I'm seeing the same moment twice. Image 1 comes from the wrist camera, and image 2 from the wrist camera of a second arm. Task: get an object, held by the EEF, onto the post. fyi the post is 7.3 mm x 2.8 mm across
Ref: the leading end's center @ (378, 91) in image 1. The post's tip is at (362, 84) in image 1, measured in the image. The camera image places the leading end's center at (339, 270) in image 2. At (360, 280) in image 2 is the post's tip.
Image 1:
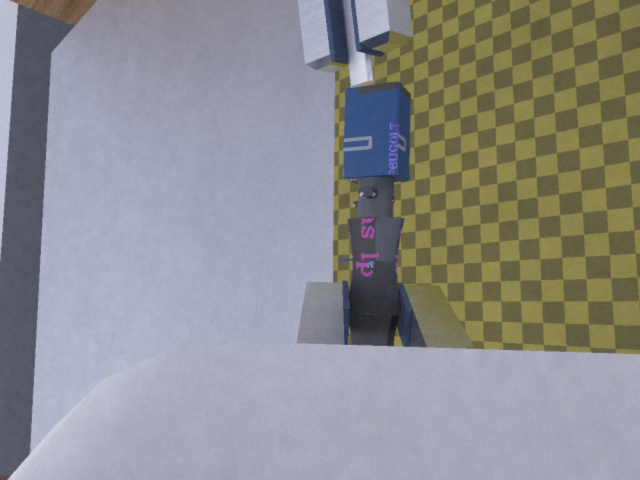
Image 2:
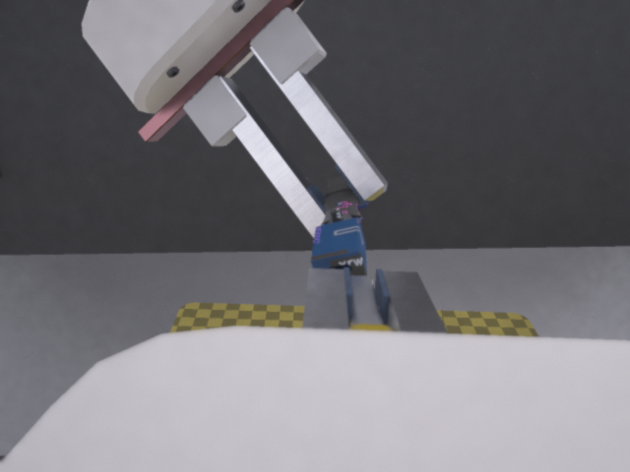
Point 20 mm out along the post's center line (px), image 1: (370, 157)
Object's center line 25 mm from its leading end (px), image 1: (376, 185)
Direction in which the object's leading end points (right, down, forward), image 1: [0.03, -1.00, 0.06]
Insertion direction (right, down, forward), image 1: [-0.12, -0.99, -0.05]
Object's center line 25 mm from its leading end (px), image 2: (340, 233)
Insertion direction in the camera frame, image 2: [-0.02, 0.26, -0.96]
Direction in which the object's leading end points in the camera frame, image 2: [-0.06, 0.43, -0.90]
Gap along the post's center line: 3.6 mm
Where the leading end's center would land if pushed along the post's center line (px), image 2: (339, 274)
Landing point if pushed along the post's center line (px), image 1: (376, 77)

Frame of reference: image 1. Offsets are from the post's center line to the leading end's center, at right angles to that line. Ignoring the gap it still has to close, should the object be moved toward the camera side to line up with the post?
No

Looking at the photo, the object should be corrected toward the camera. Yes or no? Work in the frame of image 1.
No

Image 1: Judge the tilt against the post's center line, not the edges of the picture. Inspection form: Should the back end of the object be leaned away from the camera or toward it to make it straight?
The back end should be leaned 7° away from the camera.

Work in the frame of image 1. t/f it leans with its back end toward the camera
true

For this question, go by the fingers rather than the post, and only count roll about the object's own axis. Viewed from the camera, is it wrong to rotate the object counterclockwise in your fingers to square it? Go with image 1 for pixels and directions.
Yes

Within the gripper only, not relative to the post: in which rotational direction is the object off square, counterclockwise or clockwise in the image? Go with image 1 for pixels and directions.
Counterclockwise

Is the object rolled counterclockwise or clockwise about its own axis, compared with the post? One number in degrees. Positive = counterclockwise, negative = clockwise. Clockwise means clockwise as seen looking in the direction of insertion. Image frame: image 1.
-17

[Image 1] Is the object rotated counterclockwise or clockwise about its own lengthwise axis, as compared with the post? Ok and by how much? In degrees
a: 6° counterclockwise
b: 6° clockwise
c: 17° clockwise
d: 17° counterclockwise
c

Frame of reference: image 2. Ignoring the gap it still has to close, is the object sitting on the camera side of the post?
Yes

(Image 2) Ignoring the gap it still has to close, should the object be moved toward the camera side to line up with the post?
No
